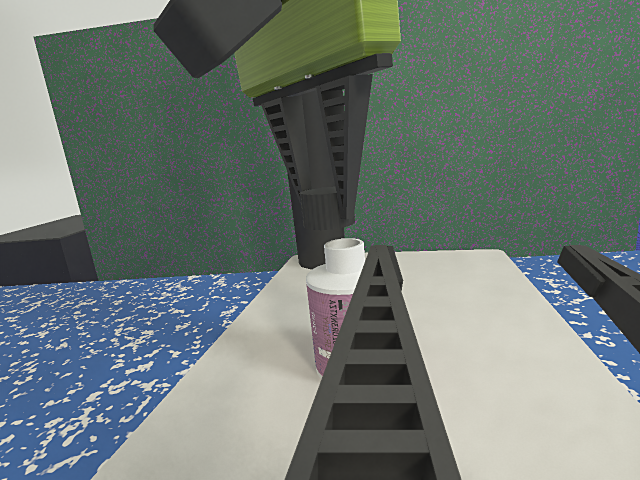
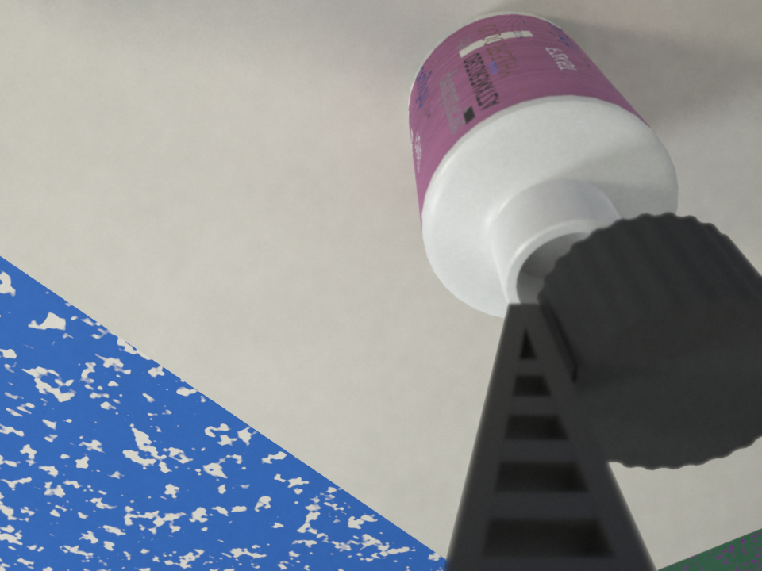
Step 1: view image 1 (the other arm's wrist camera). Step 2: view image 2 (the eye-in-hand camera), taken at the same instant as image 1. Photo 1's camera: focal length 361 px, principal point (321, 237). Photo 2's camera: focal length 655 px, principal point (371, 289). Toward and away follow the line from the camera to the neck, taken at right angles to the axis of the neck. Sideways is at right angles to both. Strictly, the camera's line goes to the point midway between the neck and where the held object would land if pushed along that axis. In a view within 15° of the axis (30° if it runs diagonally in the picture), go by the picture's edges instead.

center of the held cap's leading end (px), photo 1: (329, 223)
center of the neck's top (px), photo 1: (343, 243)
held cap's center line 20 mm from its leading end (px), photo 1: (326, 193)
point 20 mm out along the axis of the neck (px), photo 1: (341, 214)
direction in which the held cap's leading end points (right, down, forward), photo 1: [0.09, 0.96, 0.25]
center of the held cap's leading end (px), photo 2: (636, 300)
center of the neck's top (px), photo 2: (572, 280)
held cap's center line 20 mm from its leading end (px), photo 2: (681, 381)
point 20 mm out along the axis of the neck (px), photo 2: (601, 348)
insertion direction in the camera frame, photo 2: [0.00, -0.59, 0.81]
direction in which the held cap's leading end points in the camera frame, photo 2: [0.00, -0.59, 0.81]
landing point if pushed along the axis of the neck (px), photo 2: (612, 255)
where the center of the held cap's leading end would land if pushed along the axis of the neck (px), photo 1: (331, 243)
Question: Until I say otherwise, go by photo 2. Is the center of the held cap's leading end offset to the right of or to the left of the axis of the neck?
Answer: right
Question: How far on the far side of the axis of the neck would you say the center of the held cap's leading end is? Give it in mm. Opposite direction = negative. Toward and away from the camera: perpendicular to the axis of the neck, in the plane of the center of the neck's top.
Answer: -1.6
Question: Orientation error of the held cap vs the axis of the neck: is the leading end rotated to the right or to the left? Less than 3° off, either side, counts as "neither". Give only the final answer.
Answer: neither
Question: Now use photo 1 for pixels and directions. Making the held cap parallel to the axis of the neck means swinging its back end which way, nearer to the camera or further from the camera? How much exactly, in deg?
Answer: 0°
